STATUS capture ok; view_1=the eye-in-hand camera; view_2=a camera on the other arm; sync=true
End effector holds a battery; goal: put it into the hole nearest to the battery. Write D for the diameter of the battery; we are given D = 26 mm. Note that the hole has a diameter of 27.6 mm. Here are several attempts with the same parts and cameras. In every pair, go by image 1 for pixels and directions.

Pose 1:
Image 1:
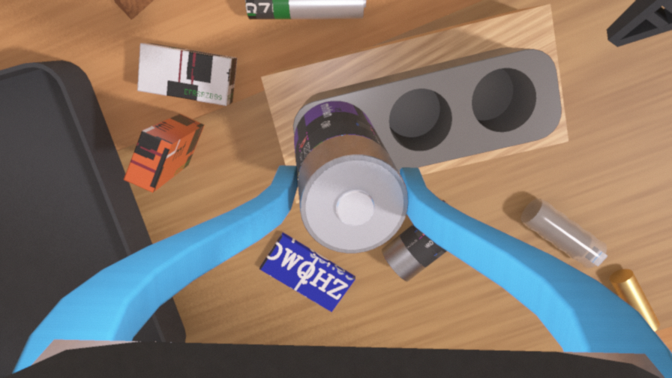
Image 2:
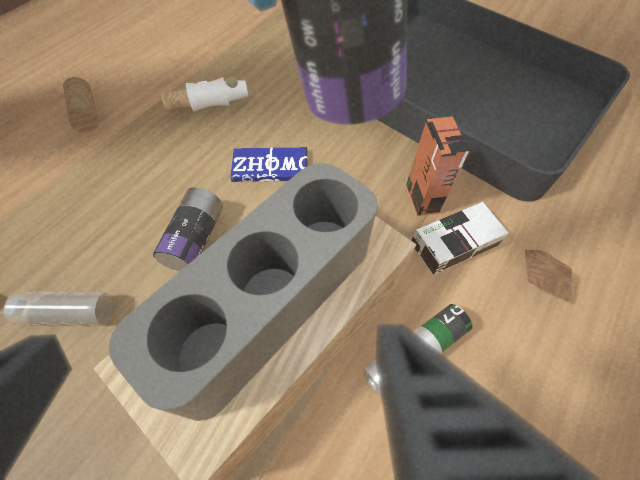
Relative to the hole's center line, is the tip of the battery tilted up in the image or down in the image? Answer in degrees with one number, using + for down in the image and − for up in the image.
-8

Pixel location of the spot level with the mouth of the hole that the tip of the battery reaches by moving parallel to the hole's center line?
[339, 112]

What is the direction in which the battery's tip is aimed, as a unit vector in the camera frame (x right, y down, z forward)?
[-0.10, -0.40, 0.91]

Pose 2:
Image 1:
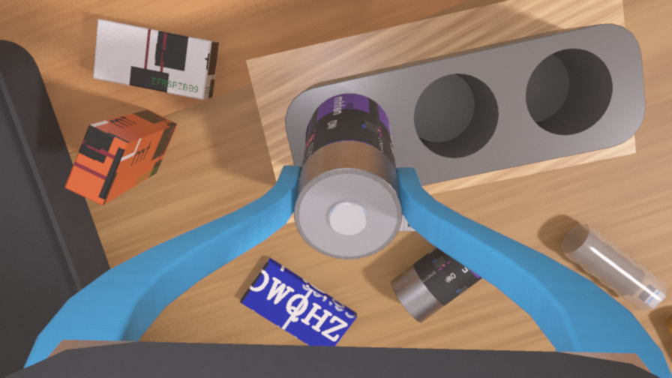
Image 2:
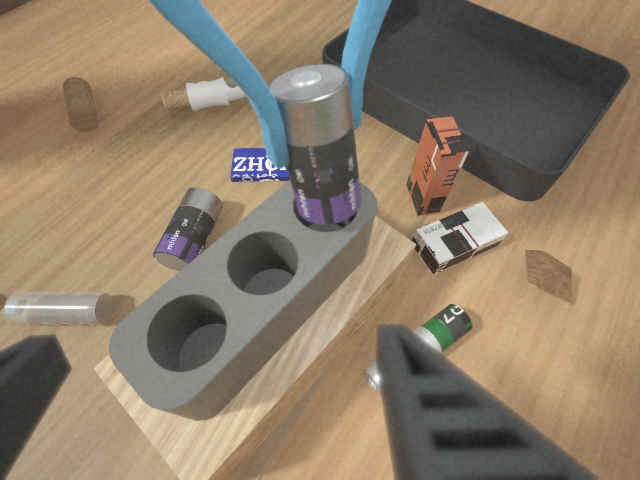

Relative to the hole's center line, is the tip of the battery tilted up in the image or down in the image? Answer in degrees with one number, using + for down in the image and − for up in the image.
-16

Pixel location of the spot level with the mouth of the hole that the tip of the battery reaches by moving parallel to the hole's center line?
[349, 129]

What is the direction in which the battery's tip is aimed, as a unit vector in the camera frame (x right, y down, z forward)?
[0.03, -0.50, 0.87]

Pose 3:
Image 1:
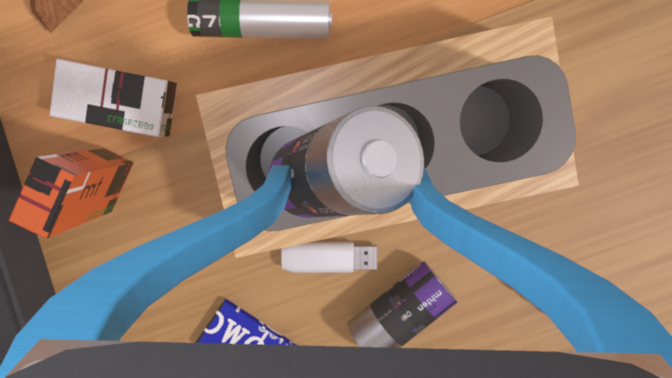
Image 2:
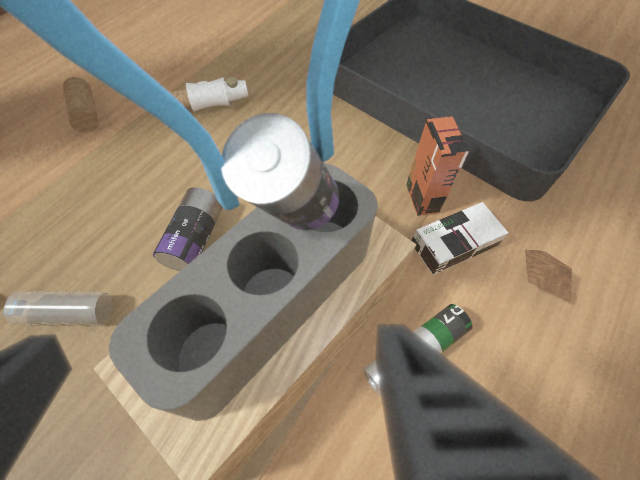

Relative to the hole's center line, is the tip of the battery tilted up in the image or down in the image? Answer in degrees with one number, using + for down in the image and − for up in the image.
11

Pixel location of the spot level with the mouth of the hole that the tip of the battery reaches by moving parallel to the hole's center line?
[308, 175]

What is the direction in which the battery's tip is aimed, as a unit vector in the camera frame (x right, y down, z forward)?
[-0.39, 0.07, 0.92]

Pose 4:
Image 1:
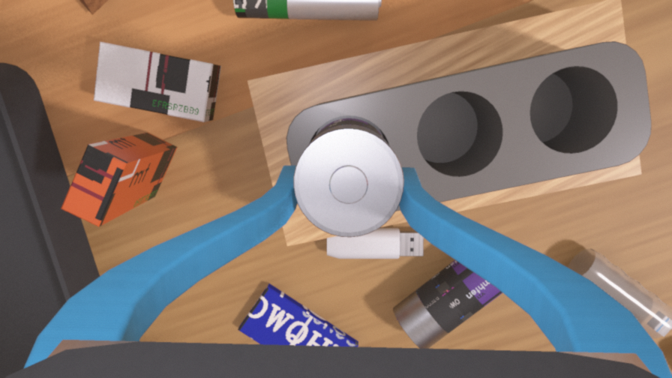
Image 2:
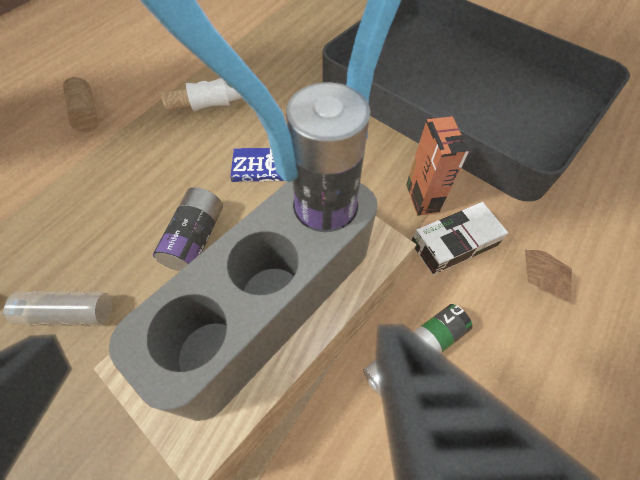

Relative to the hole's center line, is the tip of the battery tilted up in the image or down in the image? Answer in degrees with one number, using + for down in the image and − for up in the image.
0

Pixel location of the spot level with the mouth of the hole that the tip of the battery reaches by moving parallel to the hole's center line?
[349, 158]

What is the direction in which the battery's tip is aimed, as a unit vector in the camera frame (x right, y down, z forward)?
[0.03, -0.18, 0.98]

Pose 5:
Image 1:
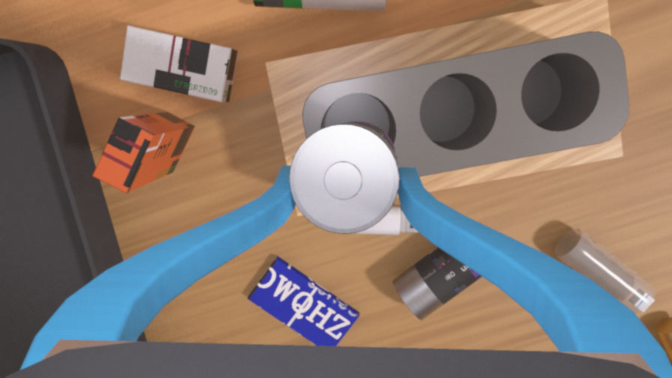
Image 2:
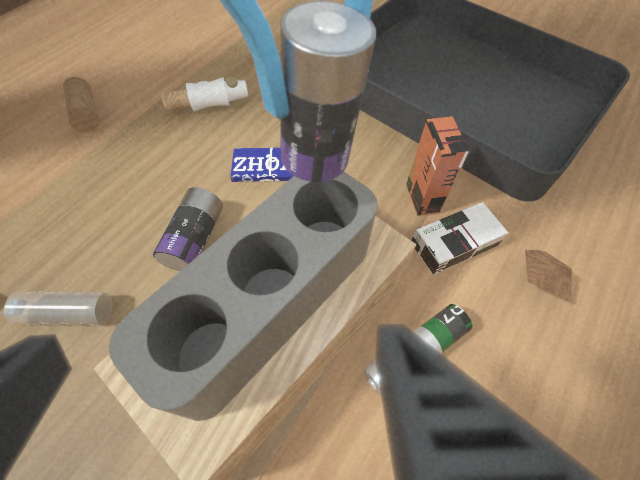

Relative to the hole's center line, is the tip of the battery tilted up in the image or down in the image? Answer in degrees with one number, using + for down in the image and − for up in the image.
2

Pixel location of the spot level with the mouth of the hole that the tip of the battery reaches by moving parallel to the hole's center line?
[356, 153]

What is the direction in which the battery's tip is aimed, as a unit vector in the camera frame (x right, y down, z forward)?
[0.10, -0.14, 0.98]
